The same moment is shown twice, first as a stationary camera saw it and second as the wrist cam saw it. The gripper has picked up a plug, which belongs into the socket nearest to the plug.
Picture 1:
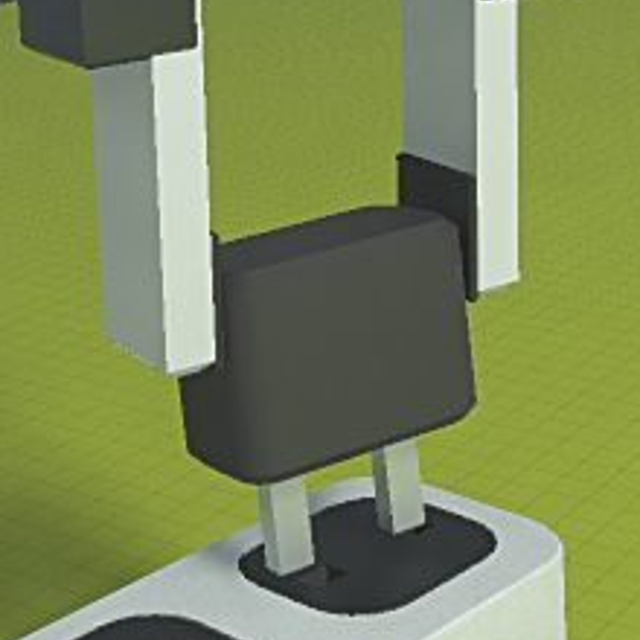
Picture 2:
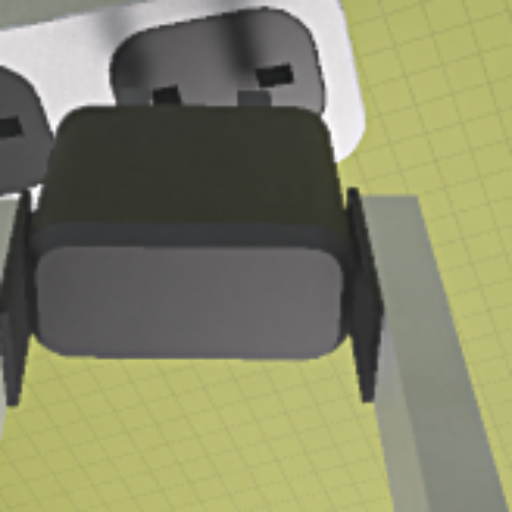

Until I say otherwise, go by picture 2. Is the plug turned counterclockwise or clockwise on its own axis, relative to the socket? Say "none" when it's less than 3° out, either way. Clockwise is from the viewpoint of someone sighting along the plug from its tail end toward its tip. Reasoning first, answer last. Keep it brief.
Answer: Across its tip, its midline runs from (120, 97) to (269, 98)
Matched to the socket, that would run from (122, 111) to (268, 83)
So it's rolled about 13° clockwise
Final answer: clockwise

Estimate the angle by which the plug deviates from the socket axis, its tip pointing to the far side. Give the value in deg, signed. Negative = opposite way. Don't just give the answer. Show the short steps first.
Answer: If it were straight, the plug would be seen about 38° from end-on
It's seen about 33° from end-on
Its tail end leans 38 - 33 = 5° to the near side, so its tip points to the far side
Final answer: +5

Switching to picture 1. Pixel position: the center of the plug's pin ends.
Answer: (347, 547)

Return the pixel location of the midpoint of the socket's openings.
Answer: (368, 551)

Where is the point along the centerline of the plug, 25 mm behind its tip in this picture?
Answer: (329, 396)

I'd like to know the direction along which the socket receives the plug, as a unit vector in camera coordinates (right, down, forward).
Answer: [0.07, 0.98, 0.17]

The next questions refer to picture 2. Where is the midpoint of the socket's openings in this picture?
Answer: (218, 87)

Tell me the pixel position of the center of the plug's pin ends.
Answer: (195, 97)

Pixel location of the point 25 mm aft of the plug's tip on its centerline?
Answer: (192, 183)

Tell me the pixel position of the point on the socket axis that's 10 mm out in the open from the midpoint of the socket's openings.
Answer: (219, 121)

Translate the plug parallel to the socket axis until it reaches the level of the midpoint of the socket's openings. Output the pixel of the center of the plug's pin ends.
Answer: (195, 90)

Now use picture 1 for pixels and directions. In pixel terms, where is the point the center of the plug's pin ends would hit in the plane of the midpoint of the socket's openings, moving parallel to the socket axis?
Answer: (348, 560)
